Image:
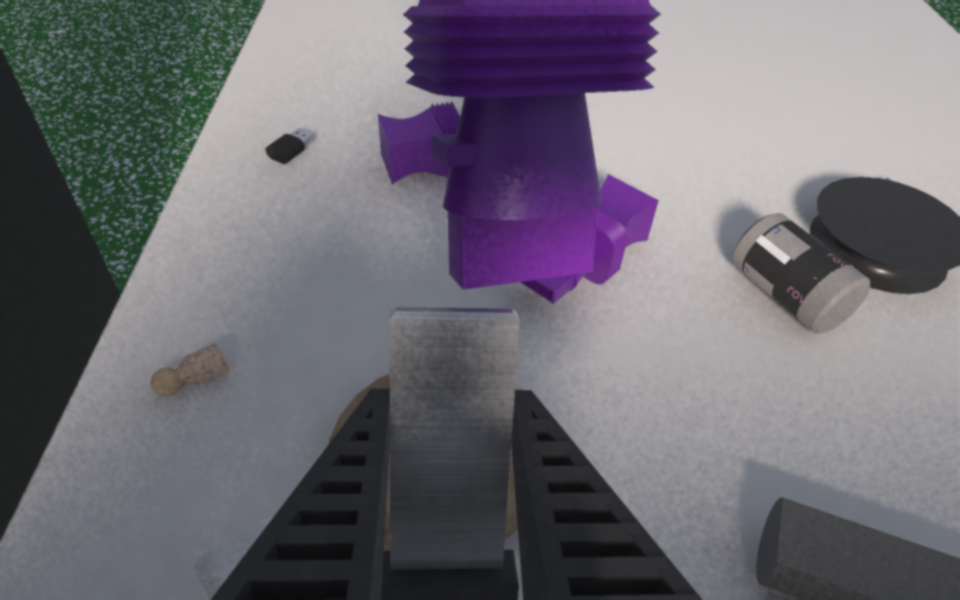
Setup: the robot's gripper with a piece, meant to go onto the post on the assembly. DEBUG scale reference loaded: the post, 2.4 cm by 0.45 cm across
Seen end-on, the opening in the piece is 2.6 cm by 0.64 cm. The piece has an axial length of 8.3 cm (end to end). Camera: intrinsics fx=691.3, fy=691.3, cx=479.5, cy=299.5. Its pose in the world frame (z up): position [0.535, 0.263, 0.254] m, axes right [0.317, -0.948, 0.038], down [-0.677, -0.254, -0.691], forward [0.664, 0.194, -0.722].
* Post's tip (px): [454, 309]
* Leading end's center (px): [521, 273]
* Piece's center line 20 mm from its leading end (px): [523, 178]
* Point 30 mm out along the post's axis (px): [459, 147]
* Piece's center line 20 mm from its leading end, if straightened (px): [527, 177]
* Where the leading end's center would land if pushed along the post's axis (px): [520, 285]
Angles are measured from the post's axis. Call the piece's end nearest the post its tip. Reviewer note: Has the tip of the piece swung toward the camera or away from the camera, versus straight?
The tip has swung 3° away from the camera.
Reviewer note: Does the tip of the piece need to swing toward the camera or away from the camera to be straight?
The tip needs to swing 3° toward the camera.
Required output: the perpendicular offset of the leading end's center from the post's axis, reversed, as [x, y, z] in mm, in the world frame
[-17.3, 8.4, 6.7]
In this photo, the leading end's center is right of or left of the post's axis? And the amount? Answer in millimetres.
13 mm right
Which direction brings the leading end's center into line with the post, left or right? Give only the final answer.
Left
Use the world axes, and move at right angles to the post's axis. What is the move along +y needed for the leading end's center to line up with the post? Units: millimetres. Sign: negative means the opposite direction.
+8
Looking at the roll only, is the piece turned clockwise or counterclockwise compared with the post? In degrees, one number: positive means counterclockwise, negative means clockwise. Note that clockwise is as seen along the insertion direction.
+16
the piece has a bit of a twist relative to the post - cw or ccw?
ccw
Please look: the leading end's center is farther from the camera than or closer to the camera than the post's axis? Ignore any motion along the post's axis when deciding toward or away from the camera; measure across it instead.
Farther
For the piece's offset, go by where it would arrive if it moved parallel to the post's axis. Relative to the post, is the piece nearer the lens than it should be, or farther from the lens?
Farther
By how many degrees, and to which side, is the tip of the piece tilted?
3° to the right
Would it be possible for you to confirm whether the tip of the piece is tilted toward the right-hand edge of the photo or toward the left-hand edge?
It is tilted toward the right-hand edge.
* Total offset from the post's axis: 20 mm
